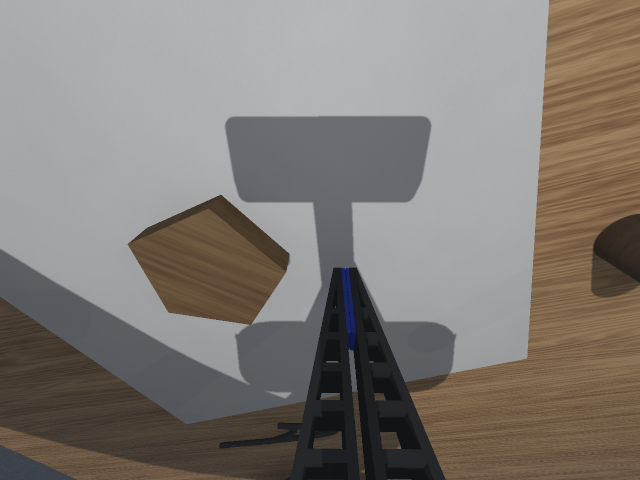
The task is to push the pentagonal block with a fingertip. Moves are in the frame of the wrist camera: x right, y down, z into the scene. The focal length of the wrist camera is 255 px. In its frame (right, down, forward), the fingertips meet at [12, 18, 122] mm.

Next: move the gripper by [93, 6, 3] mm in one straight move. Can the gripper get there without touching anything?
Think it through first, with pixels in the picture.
Path of the gripper's tip: [344, 277] to [534, 289]
Height above the table: 9 mm to 9 mm
Nothing is in the way.
Answer: Yes.

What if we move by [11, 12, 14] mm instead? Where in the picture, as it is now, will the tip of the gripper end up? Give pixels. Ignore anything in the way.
[362, 296]
